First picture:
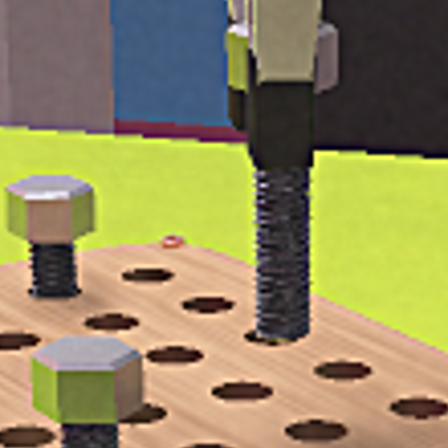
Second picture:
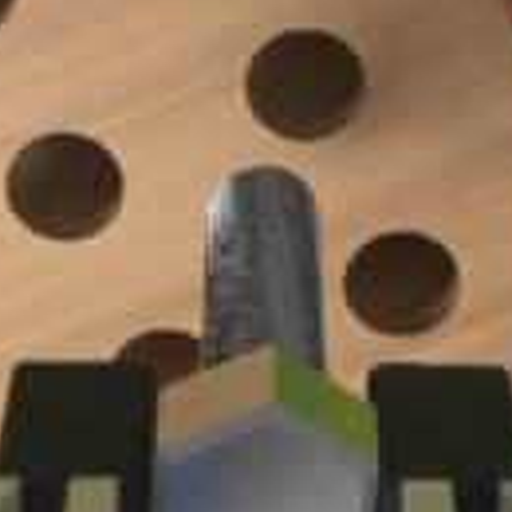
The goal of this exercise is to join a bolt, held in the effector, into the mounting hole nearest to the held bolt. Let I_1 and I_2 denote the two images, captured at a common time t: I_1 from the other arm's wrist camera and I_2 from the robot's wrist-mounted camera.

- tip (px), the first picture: [282, 333]
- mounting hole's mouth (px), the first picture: [316, 431]
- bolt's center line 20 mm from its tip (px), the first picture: [282, 189]
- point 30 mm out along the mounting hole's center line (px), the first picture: [318, 219]
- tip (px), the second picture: [263, 214]
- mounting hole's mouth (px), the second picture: [305, 85]
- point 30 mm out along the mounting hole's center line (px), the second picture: [310, 258]
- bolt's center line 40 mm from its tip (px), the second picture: [261, 504]
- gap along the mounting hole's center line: 13 mm
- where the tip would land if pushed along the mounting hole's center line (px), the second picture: [264, 140]
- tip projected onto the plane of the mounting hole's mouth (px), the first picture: [282, 425]

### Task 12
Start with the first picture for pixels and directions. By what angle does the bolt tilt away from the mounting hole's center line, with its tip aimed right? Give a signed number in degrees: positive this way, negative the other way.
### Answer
0

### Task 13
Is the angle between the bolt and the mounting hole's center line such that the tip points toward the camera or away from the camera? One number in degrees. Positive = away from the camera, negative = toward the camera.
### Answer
0

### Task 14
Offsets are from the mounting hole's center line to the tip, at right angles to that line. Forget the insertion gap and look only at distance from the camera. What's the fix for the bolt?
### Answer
Move it toward the camera.

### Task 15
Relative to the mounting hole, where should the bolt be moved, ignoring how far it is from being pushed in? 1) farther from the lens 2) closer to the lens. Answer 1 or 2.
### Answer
2
